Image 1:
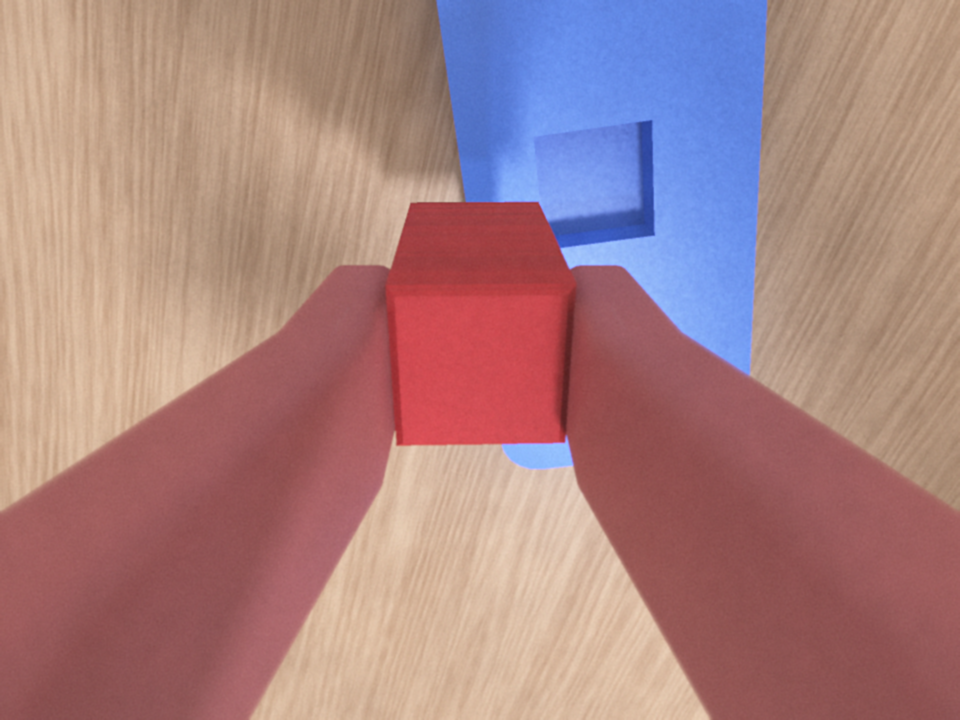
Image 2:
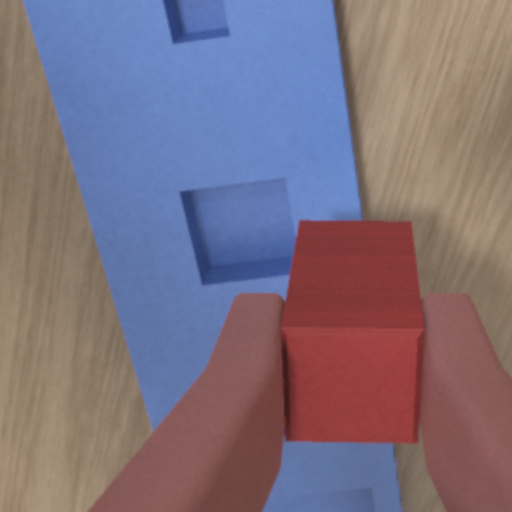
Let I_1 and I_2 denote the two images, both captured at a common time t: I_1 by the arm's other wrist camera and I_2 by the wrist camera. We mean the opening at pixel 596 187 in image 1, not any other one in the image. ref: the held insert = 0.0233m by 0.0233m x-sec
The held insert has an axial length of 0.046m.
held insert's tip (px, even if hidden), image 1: (474, 261)
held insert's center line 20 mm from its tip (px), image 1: (477, 299)
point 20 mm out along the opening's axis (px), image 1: (611, 207)
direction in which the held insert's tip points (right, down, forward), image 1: [-0.03, -0.44, 0.90]
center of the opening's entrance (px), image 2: (242, 233)
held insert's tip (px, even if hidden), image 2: (354, 268)
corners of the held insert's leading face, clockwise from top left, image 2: (304, 222), (405, 223), (402, 311), (306, 310)
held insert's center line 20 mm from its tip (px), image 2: (353, 314)
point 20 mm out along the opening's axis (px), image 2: (233, 268)
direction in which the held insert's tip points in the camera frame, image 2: [0.03, -0.48, 0.88]
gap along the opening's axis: 34.0 mm
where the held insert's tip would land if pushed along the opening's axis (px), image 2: (352, 207)
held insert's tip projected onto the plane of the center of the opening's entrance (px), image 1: (475, 218)

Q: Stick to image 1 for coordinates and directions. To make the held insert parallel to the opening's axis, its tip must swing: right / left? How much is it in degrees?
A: 1° right

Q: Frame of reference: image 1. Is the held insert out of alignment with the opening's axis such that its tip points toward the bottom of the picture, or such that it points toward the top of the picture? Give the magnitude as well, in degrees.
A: 0°

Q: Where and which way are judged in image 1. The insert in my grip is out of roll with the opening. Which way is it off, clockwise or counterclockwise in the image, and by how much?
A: Clockwise, by 8°.

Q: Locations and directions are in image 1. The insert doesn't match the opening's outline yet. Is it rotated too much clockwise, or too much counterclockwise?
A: It's rotated too much clockwise.

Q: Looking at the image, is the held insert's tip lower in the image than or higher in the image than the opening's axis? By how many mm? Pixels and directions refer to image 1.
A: 7.1 mm lower

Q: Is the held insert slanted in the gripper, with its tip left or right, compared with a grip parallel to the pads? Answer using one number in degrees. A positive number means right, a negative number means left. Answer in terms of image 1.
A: -1

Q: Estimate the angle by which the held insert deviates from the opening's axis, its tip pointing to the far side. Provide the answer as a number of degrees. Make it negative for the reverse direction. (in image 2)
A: 0
